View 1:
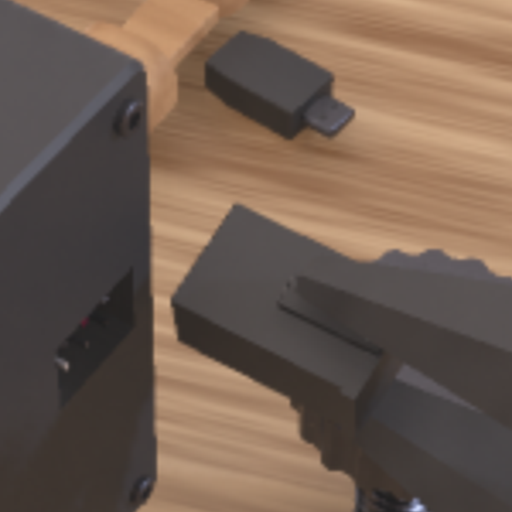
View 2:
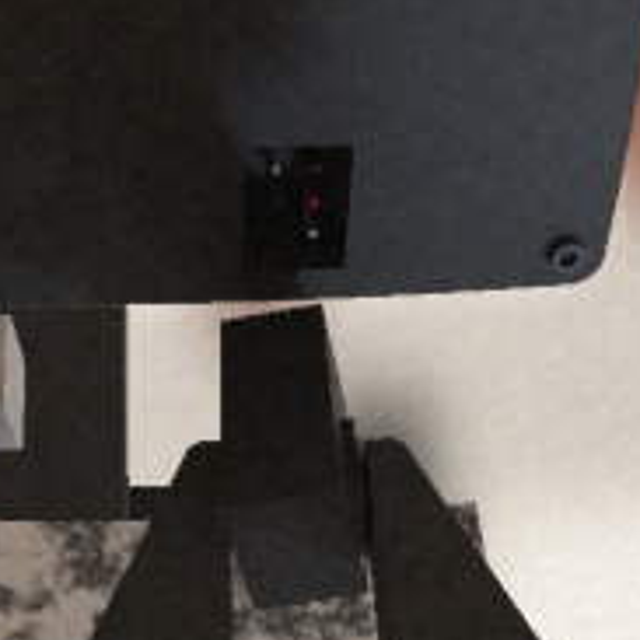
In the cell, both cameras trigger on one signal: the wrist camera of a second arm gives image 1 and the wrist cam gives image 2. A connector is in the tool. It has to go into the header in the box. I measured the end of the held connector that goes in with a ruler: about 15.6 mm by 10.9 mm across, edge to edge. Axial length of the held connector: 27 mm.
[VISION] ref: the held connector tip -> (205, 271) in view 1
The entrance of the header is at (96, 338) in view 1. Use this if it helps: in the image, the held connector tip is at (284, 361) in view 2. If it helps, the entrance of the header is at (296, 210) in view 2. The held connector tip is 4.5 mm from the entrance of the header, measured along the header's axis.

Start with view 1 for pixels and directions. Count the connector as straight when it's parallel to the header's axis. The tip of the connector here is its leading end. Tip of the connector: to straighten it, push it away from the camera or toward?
Away
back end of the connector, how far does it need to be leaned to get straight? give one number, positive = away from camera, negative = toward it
-4°
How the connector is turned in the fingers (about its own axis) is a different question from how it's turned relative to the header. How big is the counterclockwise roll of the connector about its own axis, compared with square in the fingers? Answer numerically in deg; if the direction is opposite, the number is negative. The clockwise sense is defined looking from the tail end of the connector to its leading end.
+13
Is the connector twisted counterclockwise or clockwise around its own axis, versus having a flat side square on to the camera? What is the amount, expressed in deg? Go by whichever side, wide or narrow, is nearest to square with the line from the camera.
clockwise, 24°
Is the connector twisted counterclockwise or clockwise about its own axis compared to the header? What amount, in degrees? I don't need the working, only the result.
counterclockwise, 13°
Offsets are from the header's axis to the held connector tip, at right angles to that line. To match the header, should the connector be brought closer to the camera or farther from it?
Closer
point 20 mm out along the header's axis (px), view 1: (233, 410)
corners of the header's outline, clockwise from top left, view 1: (132, 266), (134, 327), (60, 410), (55, 350)
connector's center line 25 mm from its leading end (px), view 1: (379, 359)
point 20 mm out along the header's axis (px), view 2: (320, 334)
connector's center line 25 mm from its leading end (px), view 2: (296, 541)
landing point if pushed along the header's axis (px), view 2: (280, 334)
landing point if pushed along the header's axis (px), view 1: (175, 256)
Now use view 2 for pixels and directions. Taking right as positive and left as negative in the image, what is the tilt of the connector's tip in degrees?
3°
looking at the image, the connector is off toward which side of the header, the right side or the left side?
the left side
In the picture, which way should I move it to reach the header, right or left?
right
